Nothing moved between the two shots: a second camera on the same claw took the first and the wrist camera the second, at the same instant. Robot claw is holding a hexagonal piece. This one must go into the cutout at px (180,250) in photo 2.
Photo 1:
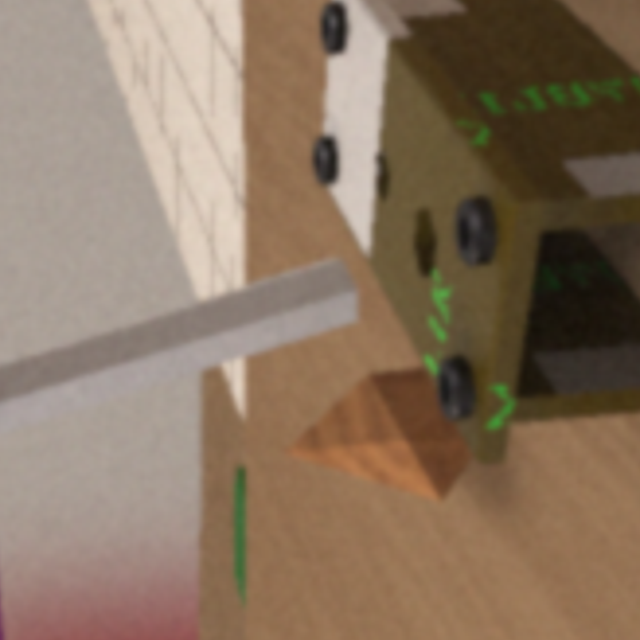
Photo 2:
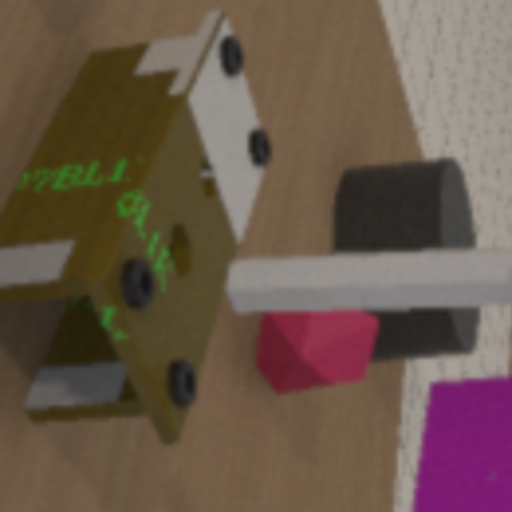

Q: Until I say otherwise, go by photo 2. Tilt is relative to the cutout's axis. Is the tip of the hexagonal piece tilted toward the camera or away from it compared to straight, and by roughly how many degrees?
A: Away from the camera, 14°
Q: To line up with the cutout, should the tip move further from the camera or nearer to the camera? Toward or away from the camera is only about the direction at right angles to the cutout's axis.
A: further
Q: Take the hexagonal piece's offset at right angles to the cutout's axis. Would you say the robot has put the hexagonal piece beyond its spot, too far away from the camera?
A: No
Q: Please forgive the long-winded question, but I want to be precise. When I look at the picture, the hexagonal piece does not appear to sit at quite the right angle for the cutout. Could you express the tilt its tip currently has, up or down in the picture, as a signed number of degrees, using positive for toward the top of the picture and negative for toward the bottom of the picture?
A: +3°
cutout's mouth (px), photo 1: (425, 243)
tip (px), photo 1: (342, 289)
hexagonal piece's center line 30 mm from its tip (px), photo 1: (59, 379)
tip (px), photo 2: (241, 285)
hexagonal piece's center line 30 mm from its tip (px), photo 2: (452, 278)
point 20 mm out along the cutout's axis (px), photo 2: (319, 235)
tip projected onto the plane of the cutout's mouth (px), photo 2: (166, 292)
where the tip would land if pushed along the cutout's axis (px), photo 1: (449, 279)
